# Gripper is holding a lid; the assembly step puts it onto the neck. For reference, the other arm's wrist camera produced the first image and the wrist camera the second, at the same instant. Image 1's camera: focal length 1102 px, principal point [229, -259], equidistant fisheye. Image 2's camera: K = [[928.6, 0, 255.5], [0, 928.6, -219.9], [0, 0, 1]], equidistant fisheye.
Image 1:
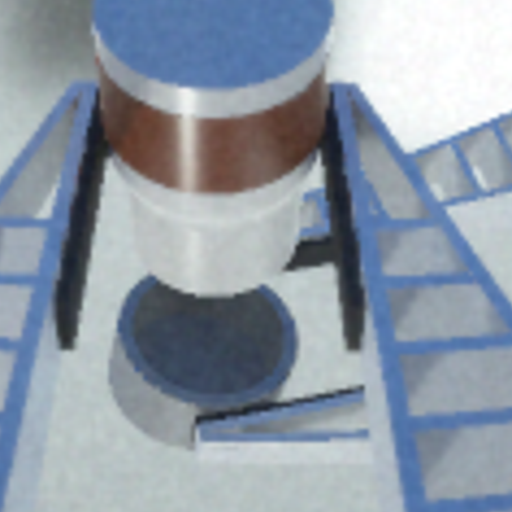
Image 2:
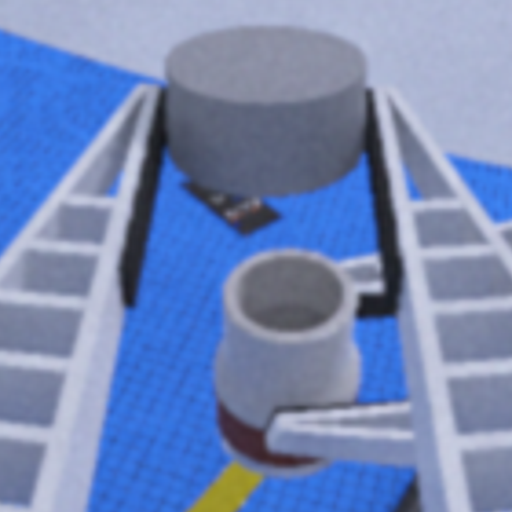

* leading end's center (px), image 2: [265, 149]
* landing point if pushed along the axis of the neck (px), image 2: [265, 292]
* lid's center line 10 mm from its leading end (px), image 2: [266, 87]
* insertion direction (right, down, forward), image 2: [0.00, 0.96, 0.28]
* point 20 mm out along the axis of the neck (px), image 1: [215, 312]
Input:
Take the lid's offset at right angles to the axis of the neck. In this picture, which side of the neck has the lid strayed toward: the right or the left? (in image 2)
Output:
It has strayed toward the left.
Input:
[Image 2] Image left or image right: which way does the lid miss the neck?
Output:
Image left
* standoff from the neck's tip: 30.9 mm
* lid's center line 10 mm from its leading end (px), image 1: [198, 364]
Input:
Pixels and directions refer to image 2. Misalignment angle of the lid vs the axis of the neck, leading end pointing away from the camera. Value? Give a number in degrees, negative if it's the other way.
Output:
-10.5
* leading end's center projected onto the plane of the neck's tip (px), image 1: [207, 208]
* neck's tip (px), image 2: [289, 292]
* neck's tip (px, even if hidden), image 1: [214, 230]
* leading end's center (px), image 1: [209, 330]
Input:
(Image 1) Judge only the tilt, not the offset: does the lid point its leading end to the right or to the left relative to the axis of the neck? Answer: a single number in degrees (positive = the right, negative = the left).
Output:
10.3
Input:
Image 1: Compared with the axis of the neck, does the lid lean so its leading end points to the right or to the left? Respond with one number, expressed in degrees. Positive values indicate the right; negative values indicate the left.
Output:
10.3
